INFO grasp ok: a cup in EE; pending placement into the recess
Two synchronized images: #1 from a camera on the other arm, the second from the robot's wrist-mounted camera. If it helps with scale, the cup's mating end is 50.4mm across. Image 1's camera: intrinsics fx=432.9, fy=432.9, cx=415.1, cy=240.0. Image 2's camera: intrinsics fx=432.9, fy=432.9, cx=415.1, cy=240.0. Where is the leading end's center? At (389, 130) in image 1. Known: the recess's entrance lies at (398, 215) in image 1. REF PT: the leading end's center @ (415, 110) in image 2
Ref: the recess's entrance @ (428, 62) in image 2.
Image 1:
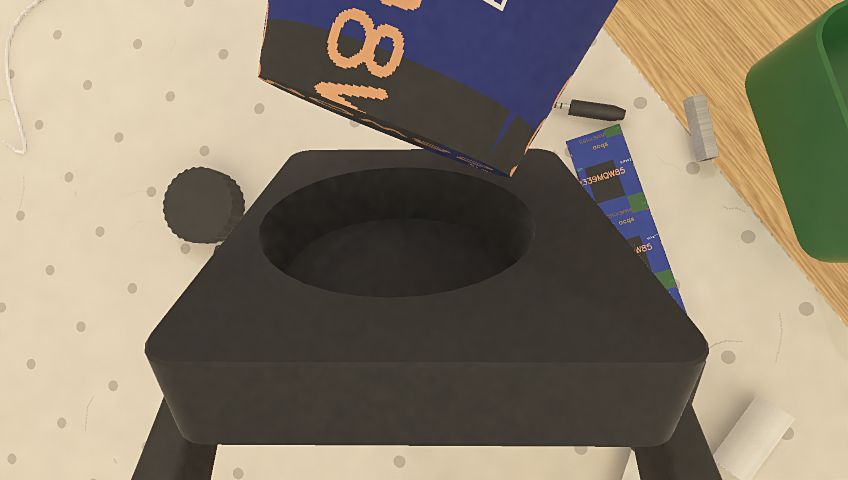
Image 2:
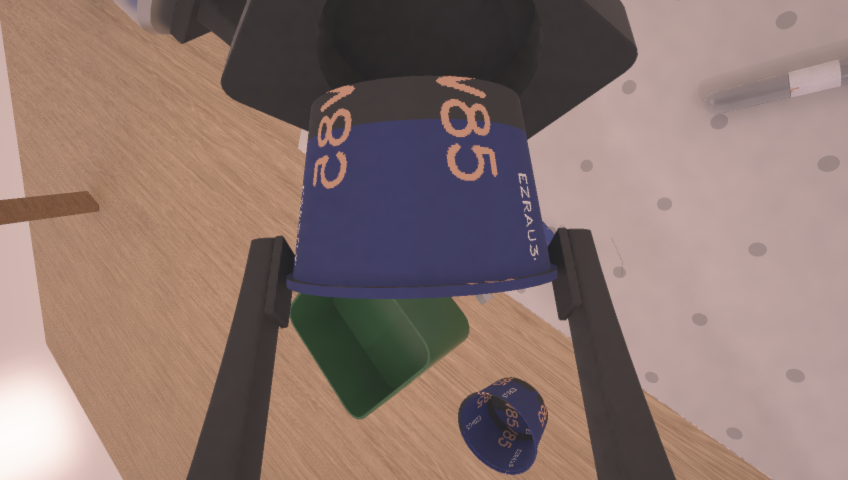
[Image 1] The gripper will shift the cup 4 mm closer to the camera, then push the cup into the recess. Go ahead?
Not yet. That move goes the wrong way. Tilt the cup's tail end 23 deg left and 19 deg closer to the camera, pivoting on its leading end. Move the cup 4 mm farther from the camera. Then guide it straight in.
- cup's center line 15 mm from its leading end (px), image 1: (416, 54)
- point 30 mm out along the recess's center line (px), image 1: (393, 76)
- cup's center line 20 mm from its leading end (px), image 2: (418, 191)
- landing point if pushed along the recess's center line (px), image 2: (416, 52)
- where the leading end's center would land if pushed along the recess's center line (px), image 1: (393, 224)
